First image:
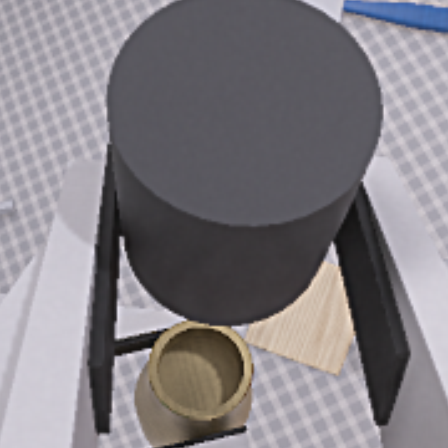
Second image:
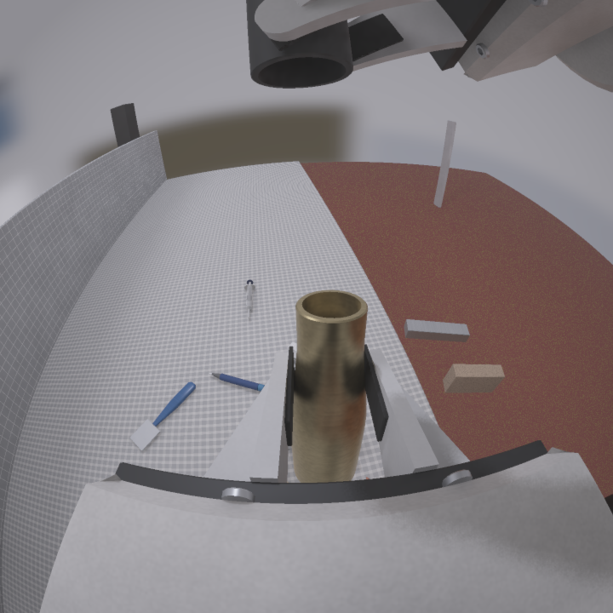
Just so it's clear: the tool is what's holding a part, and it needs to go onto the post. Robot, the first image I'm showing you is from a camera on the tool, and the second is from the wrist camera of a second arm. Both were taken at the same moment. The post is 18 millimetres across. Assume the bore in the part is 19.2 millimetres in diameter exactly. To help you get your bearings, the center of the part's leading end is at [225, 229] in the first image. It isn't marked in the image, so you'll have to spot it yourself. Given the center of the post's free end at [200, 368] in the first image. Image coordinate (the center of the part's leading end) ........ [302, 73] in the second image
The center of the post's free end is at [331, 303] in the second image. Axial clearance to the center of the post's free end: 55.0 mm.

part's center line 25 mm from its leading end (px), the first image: [243, 115]
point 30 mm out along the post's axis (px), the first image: [209, 333]
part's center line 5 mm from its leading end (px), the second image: [300, 55]
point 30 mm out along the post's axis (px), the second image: [333, 178]
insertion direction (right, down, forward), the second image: [0.02, 0.89, 0.45]
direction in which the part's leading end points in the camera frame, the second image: [0.08, 0.89, 0.44]
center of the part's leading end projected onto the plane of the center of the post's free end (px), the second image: [306, 300]
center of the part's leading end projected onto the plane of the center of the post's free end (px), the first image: [203, 331]
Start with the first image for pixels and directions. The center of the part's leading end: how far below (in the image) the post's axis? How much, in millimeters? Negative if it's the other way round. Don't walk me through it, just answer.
-6
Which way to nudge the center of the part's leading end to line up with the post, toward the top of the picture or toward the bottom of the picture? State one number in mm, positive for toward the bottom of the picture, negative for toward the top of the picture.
+6
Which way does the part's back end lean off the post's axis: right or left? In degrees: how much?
left, 0.1 deg
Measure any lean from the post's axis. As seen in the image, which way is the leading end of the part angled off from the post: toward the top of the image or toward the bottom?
bottom
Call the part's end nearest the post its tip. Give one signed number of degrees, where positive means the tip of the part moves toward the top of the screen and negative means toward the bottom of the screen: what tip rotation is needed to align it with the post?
3.4
